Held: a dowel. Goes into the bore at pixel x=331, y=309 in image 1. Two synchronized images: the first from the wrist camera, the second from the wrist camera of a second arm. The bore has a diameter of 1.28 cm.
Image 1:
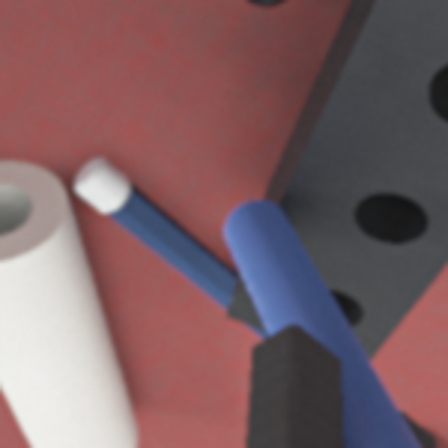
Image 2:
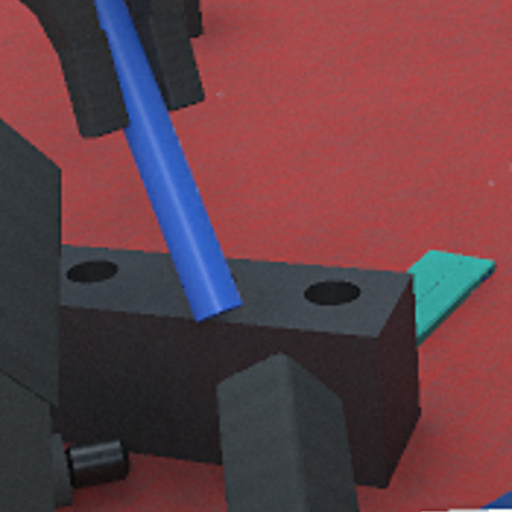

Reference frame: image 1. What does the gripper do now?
Tilt the dowel's rear end 24.0° left and 24.8° away from the camera, pivoting on its tip. Move the dowel 17 mm right and 22 mm away from the camera. Then push it straight in.
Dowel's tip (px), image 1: (255, 227)
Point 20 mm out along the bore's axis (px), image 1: (311, 396)
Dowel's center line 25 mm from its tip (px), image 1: (296, 307)
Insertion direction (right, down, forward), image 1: [0.16, -0.78, 0.60]
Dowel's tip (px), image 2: (219, 313)
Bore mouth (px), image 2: (332, 292)
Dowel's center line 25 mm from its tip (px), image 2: (178, 207)
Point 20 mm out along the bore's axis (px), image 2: (326, 211)
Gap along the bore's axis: 3 mm
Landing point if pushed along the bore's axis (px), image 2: (221, 326)
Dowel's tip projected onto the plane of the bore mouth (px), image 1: (259, 214)

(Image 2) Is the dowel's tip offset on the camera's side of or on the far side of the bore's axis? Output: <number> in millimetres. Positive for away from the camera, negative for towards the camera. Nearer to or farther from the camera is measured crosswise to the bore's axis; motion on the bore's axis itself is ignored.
-12

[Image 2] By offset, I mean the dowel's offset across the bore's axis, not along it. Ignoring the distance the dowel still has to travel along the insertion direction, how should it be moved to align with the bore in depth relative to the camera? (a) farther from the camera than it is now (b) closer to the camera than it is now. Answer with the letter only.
a
